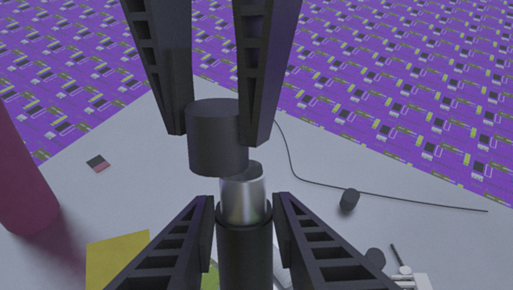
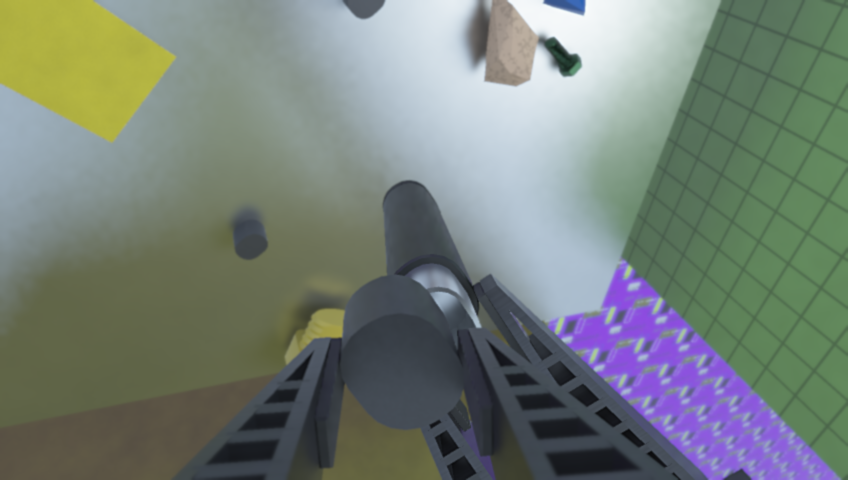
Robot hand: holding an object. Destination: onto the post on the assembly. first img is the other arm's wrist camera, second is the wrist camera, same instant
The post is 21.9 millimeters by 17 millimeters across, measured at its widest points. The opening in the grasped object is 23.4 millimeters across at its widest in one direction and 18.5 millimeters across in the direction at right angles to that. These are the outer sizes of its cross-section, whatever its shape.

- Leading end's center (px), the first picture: (219, 161)
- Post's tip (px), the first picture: (242, 169)
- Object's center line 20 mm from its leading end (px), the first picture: (217, 111)
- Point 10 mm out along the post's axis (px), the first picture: (241, 143)
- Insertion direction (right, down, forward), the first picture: [0.02, 0.94, 0.35]
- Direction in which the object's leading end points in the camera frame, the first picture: [0.00, 0.93, 0.36]
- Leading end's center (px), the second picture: (397, 326)
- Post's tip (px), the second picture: (441, 328)
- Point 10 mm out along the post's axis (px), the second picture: (446, 347)
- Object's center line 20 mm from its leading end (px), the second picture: (403, 369)
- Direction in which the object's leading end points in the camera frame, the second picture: [-0.10, -0.30, 0.95]
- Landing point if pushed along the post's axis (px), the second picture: (397, 325)
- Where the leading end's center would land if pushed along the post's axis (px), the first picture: (219, 162)

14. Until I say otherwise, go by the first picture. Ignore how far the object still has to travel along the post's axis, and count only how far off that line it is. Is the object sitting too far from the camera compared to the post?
Yes

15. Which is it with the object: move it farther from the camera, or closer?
Move it closer to the camera, 7.1 mm.

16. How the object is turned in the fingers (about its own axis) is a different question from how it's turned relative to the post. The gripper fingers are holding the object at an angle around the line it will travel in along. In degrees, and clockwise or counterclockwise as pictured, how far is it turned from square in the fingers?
30 degrees, counterclockwise

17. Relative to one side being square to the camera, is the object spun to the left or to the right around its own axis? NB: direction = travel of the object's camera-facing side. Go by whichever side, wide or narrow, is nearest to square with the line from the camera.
Left

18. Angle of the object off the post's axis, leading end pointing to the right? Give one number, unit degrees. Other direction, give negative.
-1
